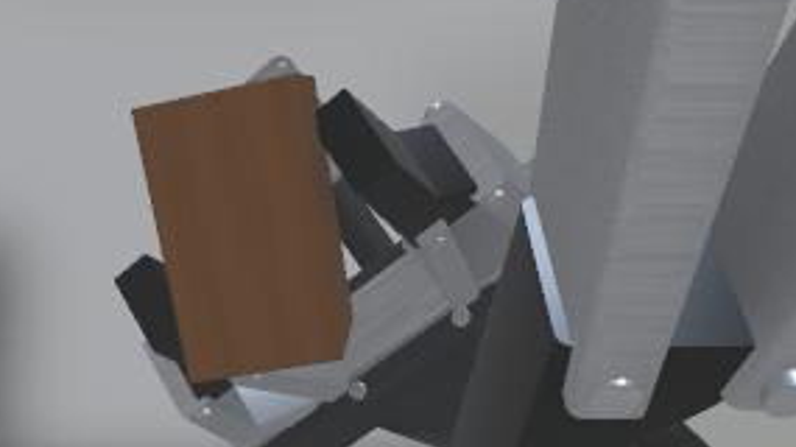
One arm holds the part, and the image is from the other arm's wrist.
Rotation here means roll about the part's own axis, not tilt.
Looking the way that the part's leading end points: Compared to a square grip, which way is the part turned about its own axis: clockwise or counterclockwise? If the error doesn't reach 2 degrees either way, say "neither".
counterclockwise
